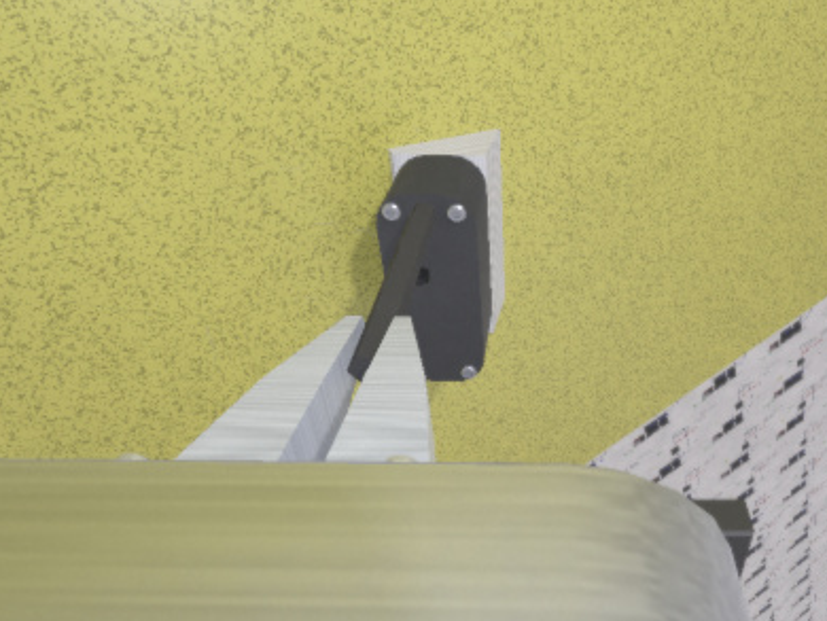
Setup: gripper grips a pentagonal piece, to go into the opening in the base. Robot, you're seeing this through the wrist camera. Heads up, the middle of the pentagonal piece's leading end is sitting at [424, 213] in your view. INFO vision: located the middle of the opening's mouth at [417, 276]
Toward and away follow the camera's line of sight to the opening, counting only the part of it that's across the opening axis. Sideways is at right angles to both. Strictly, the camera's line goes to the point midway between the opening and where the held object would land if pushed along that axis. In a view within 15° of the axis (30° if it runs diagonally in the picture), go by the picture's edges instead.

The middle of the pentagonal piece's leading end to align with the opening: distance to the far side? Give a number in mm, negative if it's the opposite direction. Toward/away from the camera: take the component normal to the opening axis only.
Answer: +25.6

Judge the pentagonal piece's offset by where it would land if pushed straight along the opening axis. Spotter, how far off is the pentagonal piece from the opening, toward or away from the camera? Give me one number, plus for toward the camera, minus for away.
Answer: +25.6 mm

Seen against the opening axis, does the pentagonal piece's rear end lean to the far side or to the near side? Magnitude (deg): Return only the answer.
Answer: Near side, 2°

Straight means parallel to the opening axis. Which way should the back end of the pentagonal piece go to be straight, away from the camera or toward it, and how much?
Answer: Away from the camera, 2 degrees.

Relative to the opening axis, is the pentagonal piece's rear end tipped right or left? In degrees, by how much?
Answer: Right, 1°
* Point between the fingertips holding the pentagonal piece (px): [381, 328]
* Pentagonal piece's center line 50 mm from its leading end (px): [386, 316]
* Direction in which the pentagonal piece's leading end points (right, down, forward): [0.02, -0.56, 0.83]
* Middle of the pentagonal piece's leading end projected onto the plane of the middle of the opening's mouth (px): [427, 203]
